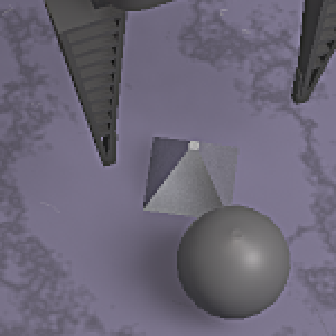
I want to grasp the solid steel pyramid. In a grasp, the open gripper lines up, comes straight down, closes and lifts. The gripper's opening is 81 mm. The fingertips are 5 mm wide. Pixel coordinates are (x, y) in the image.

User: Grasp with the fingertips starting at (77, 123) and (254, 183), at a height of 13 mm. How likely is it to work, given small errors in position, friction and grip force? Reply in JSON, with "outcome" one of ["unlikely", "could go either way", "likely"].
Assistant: {"outcome": "could go either way"}
